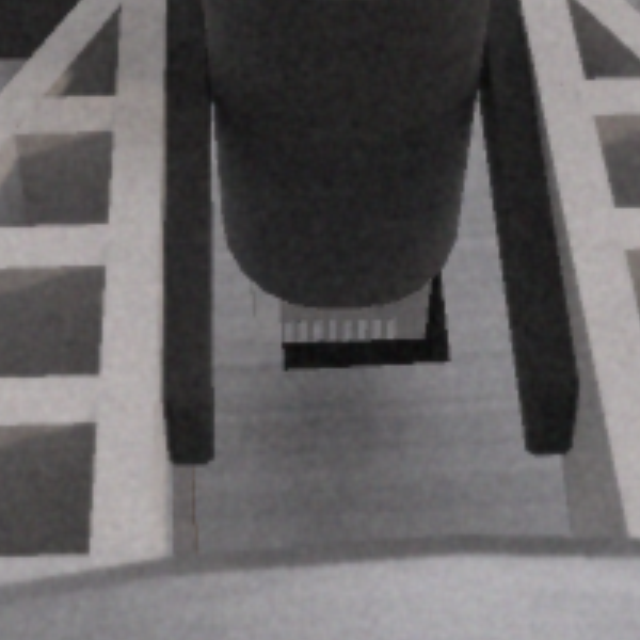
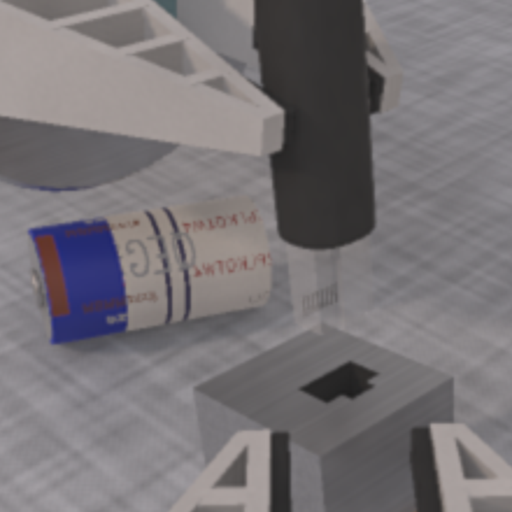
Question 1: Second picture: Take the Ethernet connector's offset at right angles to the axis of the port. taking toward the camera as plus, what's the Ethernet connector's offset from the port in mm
-3 mm
